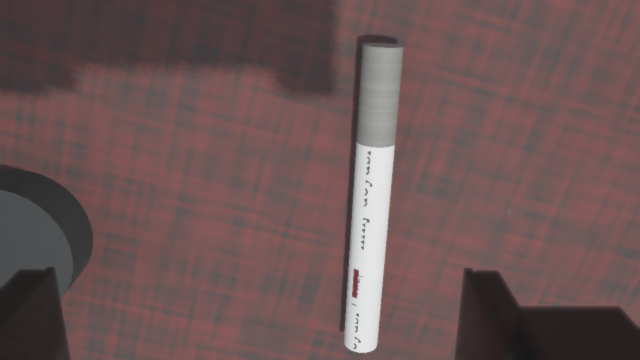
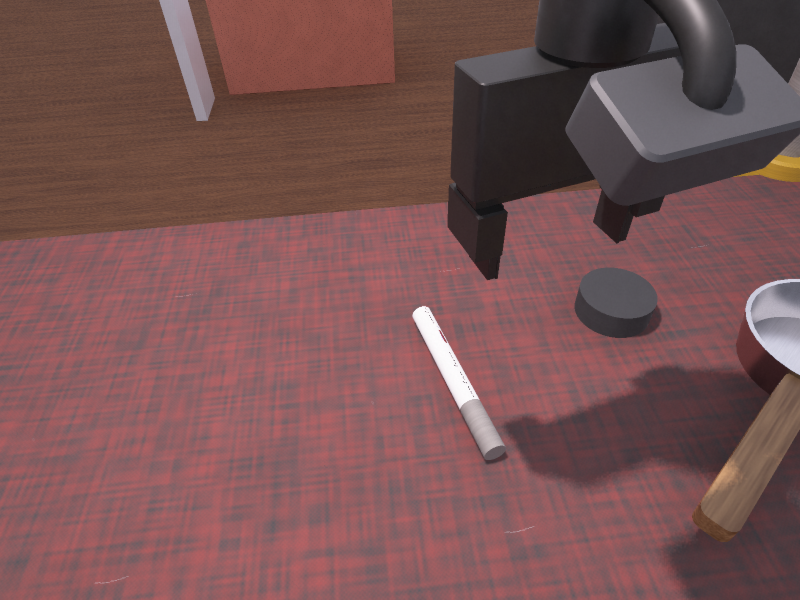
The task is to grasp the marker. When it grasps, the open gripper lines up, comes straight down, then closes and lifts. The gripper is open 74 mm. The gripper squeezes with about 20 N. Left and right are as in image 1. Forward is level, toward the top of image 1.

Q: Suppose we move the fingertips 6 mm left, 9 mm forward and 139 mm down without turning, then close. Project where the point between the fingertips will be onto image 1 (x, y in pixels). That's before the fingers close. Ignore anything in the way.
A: (276, 106)

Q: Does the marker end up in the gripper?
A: No.

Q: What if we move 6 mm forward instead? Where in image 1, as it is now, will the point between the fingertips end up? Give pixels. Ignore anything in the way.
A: (260, 290)

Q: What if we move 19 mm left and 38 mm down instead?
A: (199, 231)

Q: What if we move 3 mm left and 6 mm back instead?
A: (244, 344)
